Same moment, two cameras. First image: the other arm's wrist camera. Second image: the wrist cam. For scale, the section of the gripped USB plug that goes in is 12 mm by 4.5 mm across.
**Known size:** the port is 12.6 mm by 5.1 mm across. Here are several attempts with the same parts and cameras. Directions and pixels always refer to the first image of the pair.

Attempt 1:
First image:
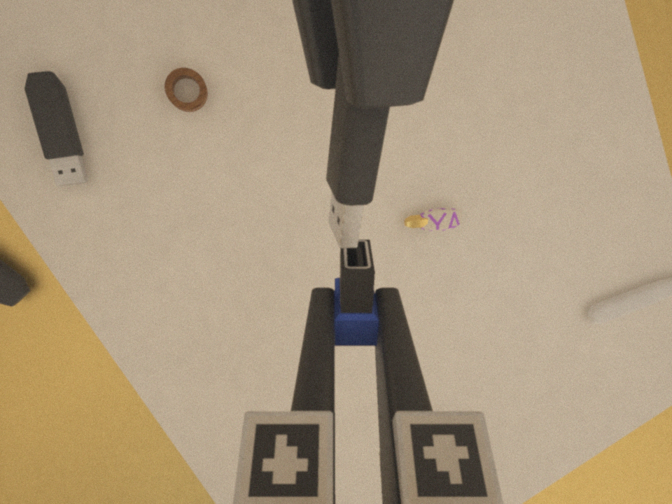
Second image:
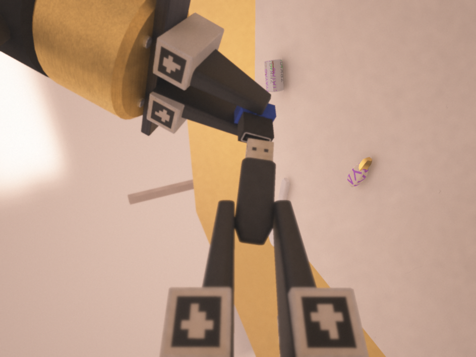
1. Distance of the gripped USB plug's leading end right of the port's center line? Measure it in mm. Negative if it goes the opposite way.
-3.7
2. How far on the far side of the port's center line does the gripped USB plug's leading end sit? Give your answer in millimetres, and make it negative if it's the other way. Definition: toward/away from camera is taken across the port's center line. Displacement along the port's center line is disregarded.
0.2
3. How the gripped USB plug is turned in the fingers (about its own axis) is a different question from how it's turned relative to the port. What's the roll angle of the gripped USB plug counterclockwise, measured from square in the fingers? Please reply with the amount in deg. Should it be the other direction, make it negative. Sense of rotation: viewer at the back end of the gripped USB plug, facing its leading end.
-6.2

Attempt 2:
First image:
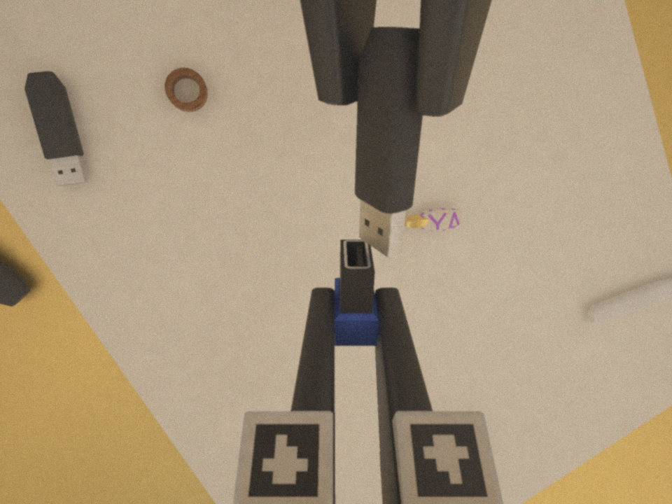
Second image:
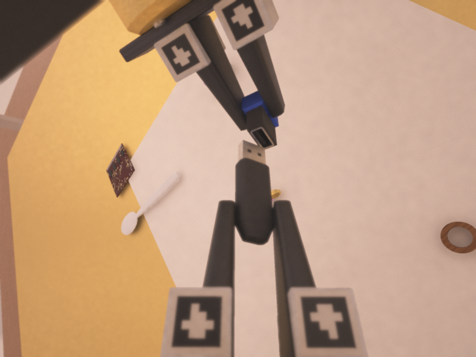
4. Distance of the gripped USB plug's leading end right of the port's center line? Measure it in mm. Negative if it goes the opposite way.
5.6
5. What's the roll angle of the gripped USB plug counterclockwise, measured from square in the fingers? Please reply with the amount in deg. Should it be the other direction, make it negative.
-28.3

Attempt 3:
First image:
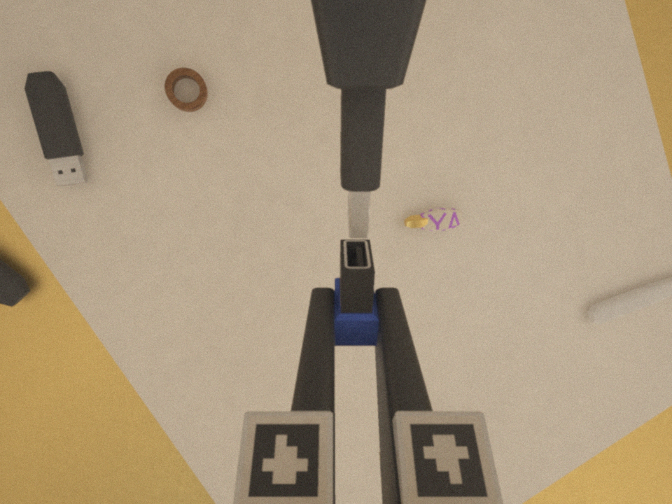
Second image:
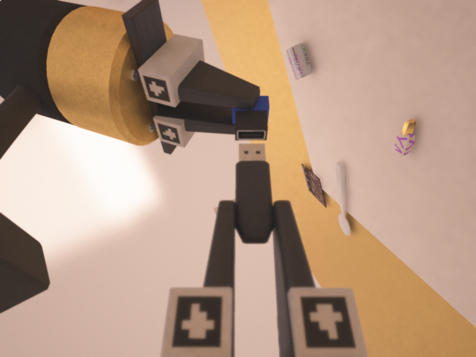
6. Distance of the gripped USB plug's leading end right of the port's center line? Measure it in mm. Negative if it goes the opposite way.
0.0
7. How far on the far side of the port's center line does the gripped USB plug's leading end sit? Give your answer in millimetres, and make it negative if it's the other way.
0.0
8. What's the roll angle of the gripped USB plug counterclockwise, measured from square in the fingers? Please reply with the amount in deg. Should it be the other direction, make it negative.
0.0
